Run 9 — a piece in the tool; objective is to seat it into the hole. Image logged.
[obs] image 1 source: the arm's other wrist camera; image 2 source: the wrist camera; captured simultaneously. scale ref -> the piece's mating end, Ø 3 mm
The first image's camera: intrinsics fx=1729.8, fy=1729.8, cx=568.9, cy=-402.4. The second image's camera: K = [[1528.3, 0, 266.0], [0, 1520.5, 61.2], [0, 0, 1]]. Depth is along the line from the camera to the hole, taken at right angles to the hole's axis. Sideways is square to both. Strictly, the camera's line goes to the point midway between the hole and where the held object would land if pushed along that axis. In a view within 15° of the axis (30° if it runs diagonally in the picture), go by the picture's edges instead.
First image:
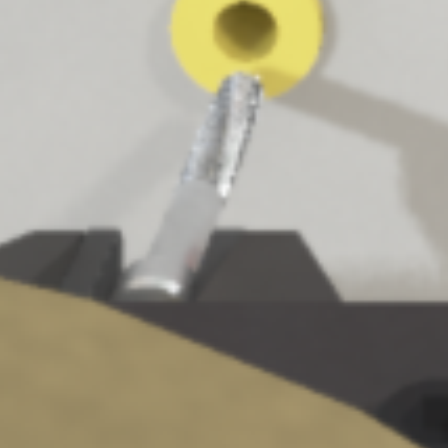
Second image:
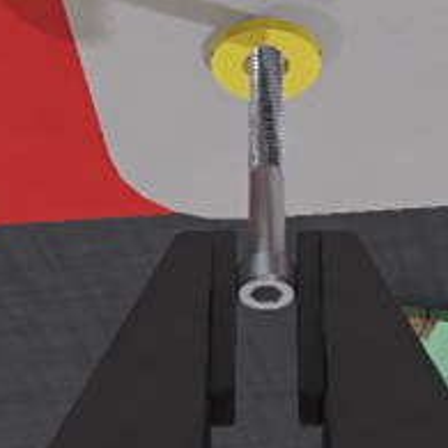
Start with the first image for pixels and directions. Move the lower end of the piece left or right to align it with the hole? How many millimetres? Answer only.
left, 1.2 mm
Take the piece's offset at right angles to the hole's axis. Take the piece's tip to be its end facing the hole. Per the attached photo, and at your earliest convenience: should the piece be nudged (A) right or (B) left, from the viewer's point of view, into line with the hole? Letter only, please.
B
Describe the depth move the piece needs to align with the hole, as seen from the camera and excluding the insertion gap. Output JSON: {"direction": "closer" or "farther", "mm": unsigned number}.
{"direction": "closer", "mm": 3.1}
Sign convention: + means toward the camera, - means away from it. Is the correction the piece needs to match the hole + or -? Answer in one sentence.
The correction is +.
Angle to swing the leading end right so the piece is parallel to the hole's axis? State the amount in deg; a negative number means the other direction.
0
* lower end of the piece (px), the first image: x=241, y=92
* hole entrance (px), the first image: x=245, y=31
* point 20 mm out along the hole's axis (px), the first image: x=175, y=199
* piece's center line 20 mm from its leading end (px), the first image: x=169, y=275
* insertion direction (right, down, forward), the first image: [0.00, -0.19, 0.98]
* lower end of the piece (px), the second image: x=266, y=55
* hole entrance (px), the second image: x=265, y=66
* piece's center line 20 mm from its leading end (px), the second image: x=266, y=248
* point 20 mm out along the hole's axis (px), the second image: x=265, y=254
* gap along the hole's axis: 1.7 mm
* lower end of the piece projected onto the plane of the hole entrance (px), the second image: x=266, y=40
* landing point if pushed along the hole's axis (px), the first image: x=246, y=80
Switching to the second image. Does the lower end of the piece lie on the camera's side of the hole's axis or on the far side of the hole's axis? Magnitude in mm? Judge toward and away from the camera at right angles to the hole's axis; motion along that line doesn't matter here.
camera's side, 3.3 mm
